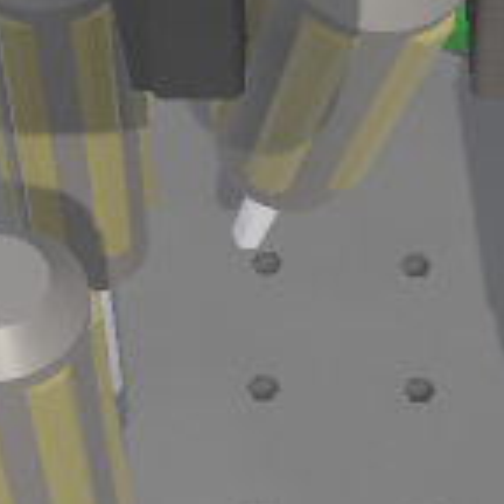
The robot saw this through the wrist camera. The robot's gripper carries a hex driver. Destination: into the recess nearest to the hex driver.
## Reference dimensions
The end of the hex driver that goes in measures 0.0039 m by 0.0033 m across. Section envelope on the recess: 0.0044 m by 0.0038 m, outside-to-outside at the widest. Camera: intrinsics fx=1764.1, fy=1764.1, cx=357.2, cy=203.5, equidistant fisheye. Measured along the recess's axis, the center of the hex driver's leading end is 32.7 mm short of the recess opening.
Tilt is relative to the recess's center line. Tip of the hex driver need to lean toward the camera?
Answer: Yes
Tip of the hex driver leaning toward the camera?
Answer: No
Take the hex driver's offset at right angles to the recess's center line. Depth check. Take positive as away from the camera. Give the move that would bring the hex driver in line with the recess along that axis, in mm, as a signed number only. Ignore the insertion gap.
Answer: -1.3
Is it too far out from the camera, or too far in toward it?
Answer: Too far out from the camera, 1.3 mm.
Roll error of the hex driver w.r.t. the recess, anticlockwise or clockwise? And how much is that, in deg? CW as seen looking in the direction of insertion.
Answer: Hard to tell from this view: somewhere between 18° clockwise and 15° anticlockwise. A closer look or another angle would help.
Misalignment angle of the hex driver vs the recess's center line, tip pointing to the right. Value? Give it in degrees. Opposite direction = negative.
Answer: -7
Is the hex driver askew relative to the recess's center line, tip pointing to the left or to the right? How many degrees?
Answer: Left, 7°
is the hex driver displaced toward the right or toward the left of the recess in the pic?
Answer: toward the left
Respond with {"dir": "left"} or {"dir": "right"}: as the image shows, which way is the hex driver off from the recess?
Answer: {"dir": "left"}
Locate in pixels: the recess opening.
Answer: (263,387)
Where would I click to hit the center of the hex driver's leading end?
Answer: (248,234)
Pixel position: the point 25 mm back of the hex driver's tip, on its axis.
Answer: (274,172)
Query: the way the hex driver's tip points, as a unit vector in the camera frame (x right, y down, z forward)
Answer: [-0.17, 0.27, 0.95]
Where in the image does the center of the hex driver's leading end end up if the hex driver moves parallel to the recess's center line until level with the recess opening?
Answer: (250,379)
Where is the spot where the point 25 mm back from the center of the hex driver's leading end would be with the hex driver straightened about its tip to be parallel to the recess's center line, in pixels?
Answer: (246,96)
